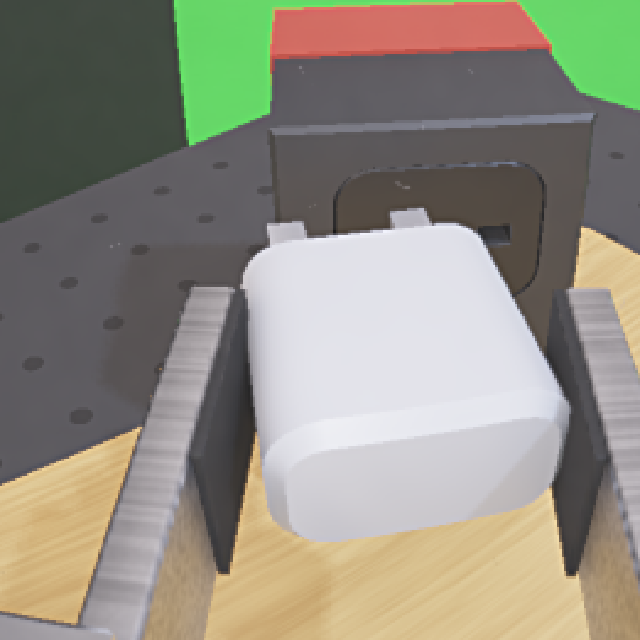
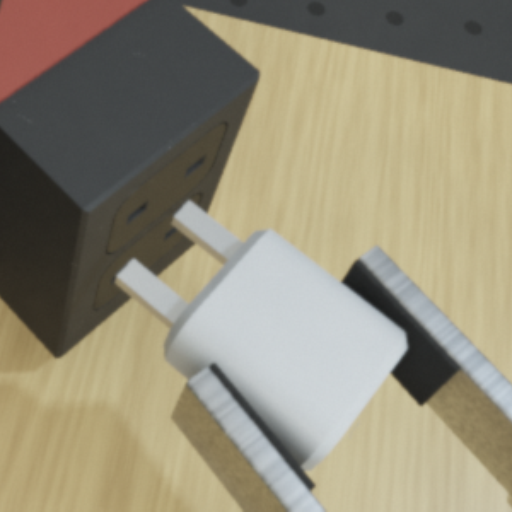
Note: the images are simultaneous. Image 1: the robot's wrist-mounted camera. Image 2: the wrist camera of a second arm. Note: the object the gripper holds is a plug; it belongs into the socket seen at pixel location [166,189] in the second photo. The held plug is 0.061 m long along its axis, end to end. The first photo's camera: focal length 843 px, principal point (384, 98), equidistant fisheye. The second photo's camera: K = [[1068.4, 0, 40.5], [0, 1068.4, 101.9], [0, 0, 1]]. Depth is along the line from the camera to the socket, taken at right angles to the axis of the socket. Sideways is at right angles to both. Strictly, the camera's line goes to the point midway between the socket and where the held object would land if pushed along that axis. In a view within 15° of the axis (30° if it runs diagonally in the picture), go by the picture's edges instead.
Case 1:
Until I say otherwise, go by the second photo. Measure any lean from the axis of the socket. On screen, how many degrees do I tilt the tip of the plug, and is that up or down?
5°, up
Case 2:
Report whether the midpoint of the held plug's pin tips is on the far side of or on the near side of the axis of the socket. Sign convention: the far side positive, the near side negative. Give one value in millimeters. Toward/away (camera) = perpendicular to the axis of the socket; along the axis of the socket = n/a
-18.8
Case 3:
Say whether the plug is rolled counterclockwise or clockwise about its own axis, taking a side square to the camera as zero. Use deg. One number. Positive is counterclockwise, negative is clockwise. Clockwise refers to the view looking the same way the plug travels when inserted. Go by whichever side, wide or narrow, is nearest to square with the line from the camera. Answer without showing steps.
-26
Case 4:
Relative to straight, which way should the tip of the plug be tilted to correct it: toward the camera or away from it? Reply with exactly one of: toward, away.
away
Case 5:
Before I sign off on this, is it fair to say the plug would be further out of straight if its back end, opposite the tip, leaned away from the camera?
Yes
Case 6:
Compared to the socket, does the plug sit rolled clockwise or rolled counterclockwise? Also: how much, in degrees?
0°
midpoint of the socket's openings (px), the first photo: (440, 239)
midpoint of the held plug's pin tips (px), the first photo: (346, 224)
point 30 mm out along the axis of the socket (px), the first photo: (465, 334)
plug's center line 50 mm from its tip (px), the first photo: (407, 424)
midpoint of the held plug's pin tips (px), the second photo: (151, 239)
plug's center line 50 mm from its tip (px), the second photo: (319, 376)
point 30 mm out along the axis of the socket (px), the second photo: (250, 268)
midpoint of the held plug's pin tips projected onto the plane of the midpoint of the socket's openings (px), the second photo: (120, 209)
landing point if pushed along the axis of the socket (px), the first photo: (343, 194)
